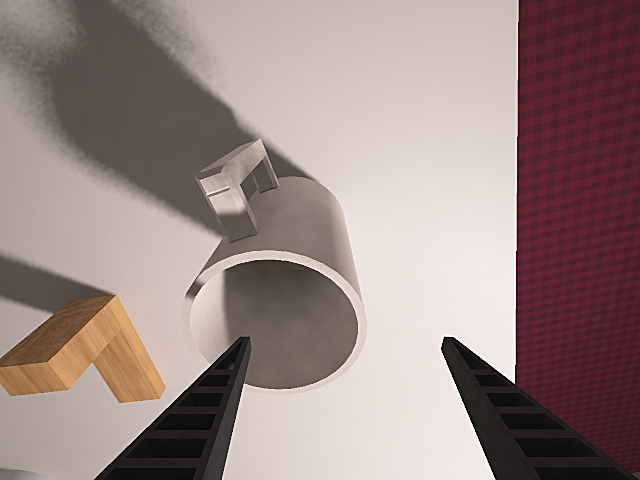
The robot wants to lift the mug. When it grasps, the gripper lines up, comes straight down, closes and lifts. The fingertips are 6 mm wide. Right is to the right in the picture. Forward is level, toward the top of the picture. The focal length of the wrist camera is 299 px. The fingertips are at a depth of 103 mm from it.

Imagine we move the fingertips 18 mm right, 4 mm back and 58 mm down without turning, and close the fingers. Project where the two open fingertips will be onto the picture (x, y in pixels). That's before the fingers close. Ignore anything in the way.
[308, 267] and [433, 267]

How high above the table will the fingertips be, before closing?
59 mm

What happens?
It's held firmly, and lifts cleanly.

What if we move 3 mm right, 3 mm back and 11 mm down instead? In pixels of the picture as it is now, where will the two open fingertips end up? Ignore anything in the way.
[264, 326] and [436, 326]

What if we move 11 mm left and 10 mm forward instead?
[214, 321] and [414, 321]

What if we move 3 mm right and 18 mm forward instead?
[255, 300] and [462, 300]

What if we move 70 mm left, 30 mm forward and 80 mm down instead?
[145, 193] and [267, 193]
